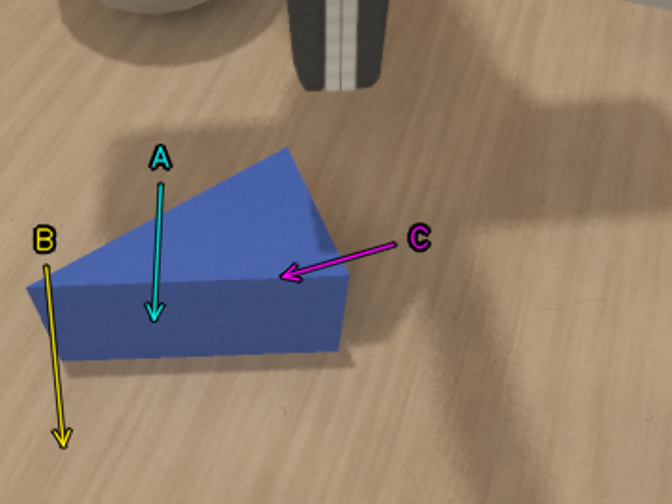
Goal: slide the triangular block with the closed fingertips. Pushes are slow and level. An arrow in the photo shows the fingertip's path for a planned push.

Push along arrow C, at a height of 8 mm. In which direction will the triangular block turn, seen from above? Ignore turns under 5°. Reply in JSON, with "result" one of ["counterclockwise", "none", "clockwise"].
{"result": "none"}

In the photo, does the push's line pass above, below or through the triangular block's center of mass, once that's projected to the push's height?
Through it

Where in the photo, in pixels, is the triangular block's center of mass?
(227, 275)

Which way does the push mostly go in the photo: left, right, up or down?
left

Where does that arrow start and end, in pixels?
From (394, 244) to (283, 276)
